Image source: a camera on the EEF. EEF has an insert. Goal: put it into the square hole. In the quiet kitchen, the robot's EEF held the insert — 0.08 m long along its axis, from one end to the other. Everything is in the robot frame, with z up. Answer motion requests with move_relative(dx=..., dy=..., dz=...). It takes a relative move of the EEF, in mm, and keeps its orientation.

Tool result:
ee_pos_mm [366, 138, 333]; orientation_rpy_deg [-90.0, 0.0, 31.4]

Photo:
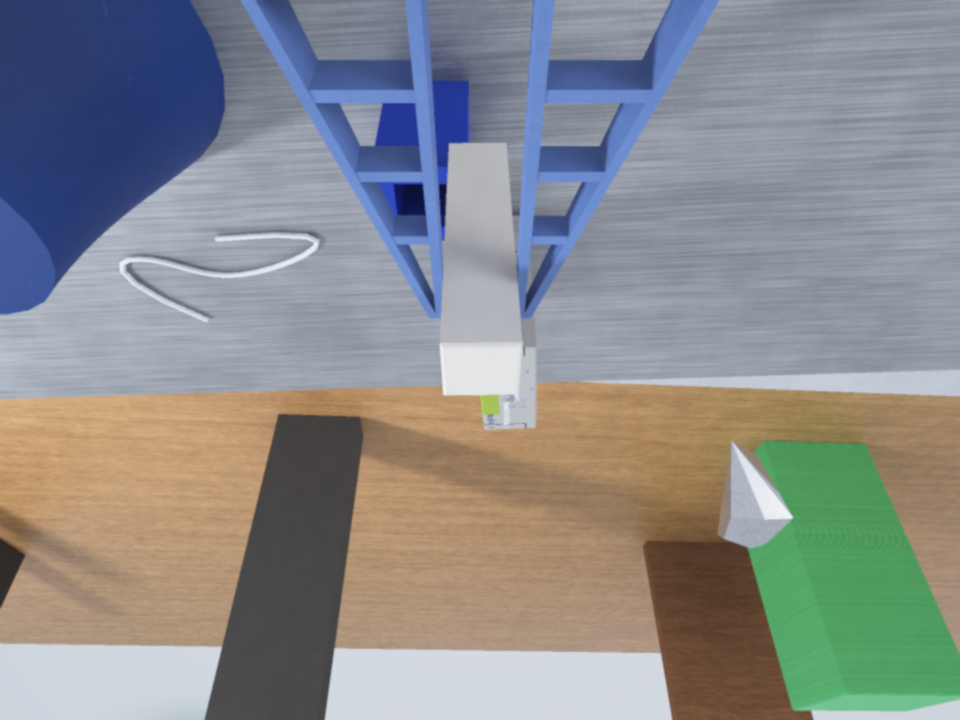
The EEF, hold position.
move_relative(dx=0, dy=0, dz=0)
